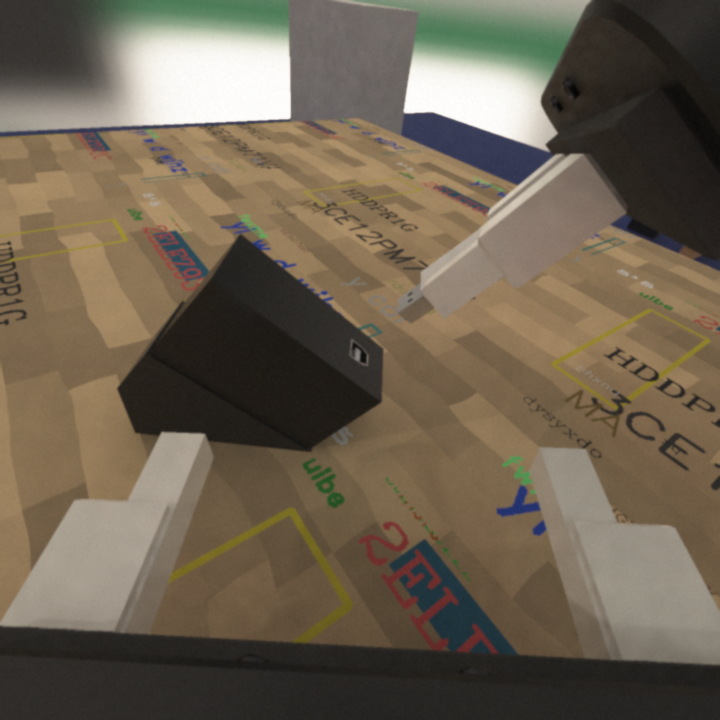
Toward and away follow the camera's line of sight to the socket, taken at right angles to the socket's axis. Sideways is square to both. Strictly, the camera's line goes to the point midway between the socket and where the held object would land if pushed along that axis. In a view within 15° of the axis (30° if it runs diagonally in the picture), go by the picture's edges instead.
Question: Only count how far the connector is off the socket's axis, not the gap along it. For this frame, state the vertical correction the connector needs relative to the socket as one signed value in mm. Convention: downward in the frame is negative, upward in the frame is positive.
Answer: -1.8 mm

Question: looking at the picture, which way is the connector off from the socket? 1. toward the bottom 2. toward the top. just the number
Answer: 2

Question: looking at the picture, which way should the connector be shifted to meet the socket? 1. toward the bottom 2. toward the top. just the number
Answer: 1

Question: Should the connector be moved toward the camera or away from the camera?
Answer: toward the camera
